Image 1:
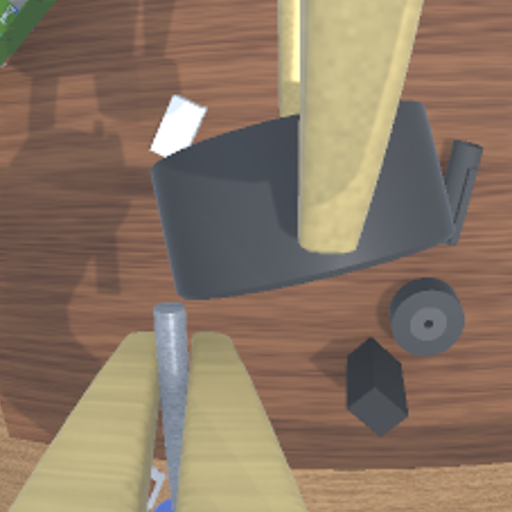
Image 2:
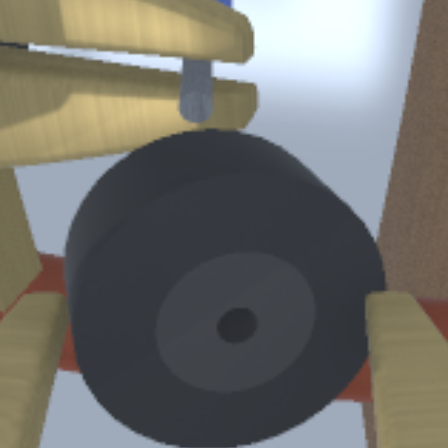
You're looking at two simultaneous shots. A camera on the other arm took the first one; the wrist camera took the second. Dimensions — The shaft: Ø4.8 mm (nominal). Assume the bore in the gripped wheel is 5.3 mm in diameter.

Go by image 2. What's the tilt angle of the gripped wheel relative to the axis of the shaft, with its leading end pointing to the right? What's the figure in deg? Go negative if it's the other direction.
-13
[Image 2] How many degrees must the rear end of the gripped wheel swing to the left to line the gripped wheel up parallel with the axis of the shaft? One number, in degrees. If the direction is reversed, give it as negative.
+13
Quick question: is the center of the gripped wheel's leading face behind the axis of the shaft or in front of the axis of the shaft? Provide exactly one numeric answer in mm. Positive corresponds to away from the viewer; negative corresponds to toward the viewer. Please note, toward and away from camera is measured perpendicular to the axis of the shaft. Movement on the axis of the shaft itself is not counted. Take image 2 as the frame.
+22
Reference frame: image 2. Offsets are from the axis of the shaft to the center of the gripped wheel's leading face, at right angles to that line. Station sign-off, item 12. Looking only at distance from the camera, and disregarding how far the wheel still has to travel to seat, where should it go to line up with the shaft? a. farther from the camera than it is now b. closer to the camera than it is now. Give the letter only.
b
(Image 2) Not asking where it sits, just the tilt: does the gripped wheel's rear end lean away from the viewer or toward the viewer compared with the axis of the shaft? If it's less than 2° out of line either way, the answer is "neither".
Toward
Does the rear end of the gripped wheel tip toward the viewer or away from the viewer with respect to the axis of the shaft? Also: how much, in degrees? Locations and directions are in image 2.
Toward, 14°
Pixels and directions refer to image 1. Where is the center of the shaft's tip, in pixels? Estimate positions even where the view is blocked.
(169, 307)
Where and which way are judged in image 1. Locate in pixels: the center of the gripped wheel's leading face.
(317, 267)
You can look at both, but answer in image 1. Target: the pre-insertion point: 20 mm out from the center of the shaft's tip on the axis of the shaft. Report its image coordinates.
(162, 175)
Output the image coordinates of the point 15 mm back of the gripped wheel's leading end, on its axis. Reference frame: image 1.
(293, 166)
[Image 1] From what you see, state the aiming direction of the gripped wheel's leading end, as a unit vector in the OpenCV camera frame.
[0.22, 0.97, -0.11]
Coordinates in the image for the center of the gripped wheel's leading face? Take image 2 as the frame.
(203, 260)
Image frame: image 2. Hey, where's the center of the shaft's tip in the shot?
(195, 108)
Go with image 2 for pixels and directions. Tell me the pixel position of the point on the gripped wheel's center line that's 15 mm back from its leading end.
(230, 312)
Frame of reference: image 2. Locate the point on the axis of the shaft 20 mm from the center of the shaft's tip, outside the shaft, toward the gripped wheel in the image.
(193, 192)
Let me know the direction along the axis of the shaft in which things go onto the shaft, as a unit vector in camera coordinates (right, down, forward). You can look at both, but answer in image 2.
[-0.12, -0.45, 0.89]
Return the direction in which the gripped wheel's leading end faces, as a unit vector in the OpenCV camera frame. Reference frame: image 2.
[-0.35, -0.22, 0.91]
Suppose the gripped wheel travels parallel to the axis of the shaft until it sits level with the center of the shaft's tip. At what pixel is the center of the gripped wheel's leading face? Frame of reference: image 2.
(203, 233)
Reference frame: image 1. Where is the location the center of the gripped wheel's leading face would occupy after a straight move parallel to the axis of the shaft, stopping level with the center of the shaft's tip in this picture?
(316, 308)
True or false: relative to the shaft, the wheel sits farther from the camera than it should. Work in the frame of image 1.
False
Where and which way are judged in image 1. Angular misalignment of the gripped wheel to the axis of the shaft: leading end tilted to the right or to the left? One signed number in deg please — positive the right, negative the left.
+11
